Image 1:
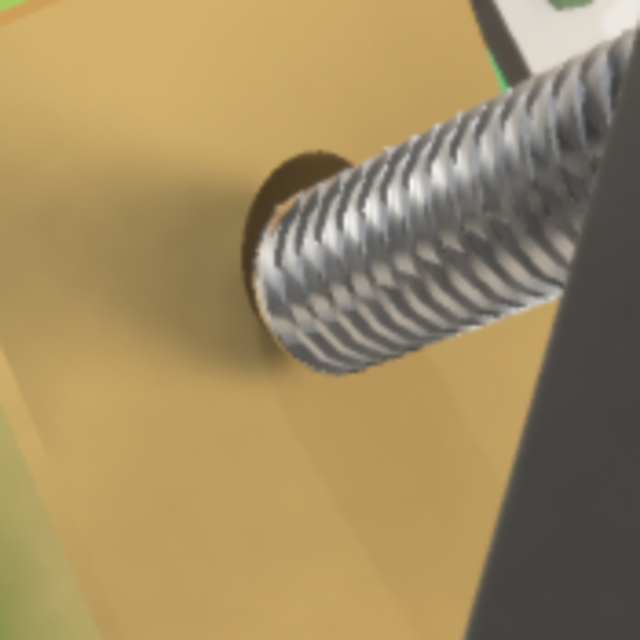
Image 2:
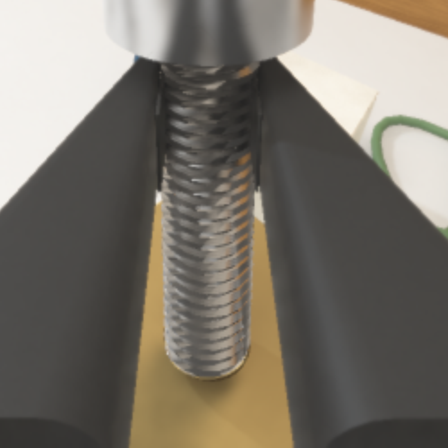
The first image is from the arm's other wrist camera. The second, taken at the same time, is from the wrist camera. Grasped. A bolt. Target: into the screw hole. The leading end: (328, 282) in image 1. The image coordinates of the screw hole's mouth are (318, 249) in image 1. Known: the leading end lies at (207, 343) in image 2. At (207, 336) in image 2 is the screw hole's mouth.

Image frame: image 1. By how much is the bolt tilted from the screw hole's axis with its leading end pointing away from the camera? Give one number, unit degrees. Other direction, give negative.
5
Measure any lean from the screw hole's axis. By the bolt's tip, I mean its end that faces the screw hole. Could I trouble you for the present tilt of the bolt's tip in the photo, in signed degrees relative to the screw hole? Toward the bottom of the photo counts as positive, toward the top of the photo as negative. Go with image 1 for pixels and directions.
+13°
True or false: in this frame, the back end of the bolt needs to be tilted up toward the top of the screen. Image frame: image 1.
False
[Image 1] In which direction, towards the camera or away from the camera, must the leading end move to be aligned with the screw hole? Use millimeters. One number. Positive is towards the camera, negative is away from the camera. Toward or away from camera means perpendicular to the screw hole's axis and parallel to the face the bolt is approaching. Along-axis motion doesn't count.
-2.1
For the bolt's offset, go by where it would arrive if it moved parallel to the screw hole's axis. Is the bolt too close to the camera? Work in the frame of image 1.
Yes.
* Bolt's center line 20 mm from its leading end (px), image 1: (456, 226)
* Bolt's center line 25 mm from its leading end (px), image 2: (207, 259)
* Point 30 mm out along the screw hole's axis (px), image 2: (230, 257)
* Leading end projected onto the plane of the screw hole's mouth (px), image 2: (204, 352)
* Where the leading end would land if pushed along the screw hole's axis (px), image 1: (304, 283)
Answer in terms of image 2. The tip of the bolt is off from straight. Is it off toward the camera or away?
toward
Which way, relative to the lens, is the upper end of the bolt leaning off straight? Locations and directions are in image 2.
Away from the lens
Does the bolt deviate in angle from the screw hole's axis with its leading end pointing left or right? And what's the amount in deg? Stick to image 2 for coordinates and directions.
12° right
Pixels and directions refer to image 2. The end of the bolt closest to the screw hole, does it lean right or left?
It leans right.
